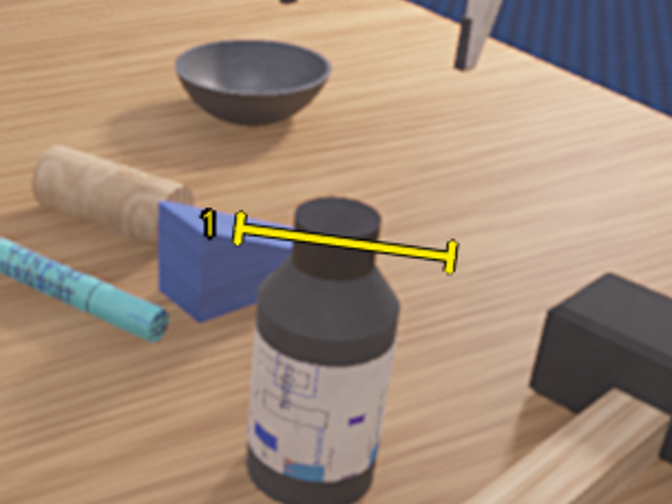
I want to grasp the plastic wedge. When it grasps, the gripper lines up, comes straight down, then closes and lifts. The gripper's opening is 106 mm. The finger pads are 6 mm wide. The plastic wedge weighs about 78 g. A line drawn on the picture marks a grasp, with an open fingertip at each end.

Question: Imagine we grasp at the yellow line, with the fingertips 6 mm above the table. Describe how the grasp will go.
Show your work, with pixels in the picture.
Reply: Open fingertips: (239, 228) and (450, 257)
Way in: clear.
The fingers overlap it by 6 mm from their tips.
They only catch its edge, so the first finger pushes it aside.
Answer: A finger catches its edge, and pushes it aside.
